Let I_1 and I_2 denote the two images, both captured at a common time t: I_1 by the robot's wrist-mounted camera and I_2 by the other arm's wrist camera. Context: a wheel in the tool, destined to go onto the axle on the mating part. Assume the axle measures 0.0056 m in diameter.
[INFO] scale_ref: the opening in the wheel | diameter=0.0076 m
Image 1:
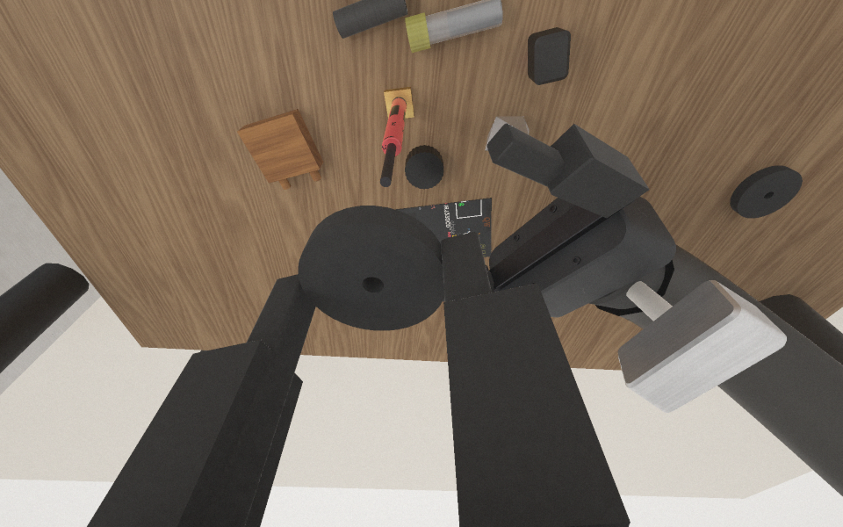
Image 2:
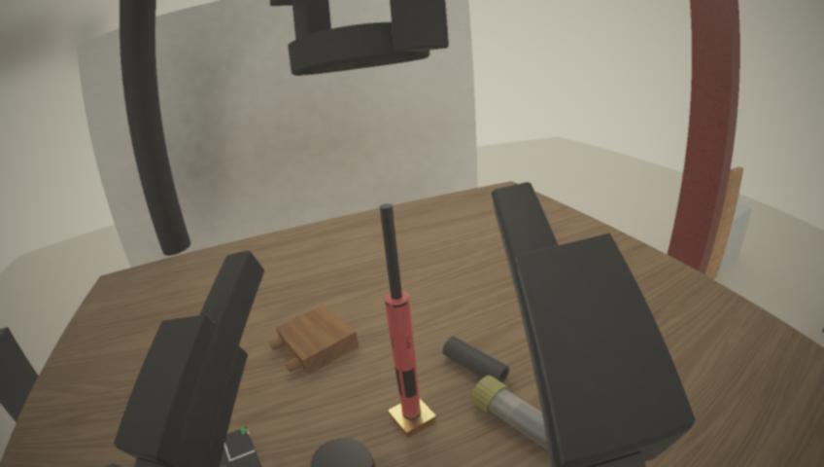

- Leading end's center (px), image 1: (377, 264)
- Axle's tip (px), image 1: (385, 182)
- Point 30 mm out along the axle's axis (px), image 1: (379, 214)
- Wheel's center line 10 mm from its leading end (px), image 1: (373, 283)
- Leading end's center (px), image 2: (360, 64)
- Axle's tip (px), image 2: (386, 206)
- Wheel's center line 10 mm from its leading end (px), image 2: (357, 39)
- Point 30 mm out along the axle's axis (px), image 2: (378, 134)
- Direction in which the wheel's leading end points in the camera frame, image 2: [0.10, 0.91, 0.40]
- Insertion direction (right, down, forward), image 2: [0.08, 0.90, 0.42]
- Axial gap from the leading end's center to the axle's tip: 57.6 mm
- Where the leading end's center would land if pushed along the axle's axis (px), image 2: (376, 209)
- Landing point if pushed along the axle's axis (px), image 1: (388, 190)
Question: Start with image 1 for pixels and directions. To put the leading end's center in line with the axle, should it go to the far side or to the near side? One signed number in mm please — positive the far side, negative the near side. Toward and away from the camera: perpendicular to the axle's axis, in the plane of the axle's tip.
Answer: -4.3
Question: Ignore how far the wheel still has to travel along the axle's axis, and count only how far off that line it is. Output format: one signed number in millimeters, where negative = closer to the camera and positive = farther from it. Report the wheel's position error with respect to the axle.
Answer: 4.3
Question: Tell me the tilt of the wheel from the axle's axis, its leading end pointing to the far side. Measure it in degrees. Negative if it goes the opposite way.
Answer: -1
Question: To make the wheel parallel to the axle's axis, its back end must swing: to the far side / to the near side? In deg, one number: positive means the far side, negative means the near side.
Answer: -1
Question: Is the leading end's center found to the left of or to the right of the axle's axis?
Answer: Right
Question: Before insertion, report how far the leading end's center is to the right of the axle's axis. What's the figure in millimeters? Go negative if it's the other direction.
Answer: +2.2
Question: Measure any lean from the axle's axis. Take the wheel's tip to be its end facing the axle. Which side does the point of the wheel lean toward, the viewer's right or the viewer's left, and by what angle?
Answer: The viewer's right, 2°
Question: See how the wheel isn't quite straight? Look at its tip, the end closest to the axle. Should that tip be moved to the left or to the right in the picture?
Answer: Left
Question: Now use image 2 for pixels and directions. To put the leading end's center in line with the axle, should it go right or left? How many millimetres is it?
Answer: Right, 3.9 mm
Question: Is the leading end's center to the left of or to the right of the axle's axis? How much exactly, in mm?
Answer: Left, 3.9 mm
